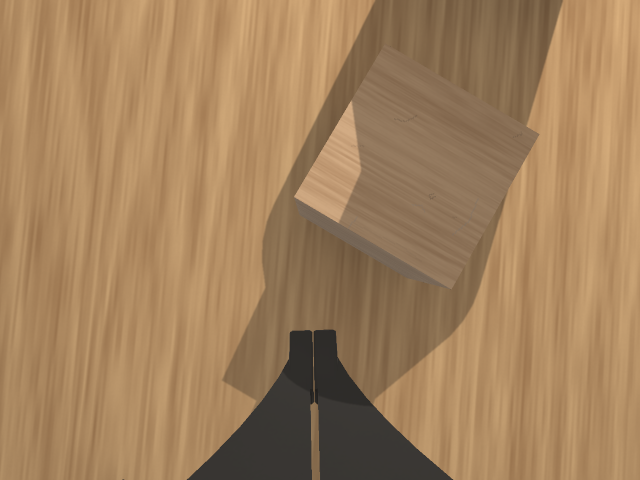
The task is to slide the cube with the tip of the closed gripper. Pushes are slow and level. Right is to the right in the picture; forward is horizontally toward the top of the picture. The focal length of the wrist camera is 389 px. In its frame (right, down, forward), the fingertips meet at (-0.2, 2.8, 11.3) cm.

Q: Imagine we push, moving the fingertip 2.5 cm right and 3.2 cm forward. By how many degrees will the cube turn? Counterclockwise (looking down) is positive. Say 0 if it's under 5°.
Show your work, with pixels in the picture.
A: The push goes from (313, 337) to (399, 228).
In the picture, it goes mostly up.
The center of mass is at (397, 181). Projected to the push's height, it's at (409, 172).
The push's line passes right of the center of mass.
Pushing up, right of the center of mass, turns it counterclockwise.
Answer: 12

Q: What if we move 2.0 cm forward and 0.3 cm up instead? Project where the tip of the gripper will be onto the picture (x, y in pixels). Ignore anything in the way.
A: (313, 268)

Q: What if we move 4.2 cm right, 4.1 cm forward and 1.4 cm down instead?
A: (440, 204)

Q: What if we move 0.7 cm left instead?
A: (289, 337)
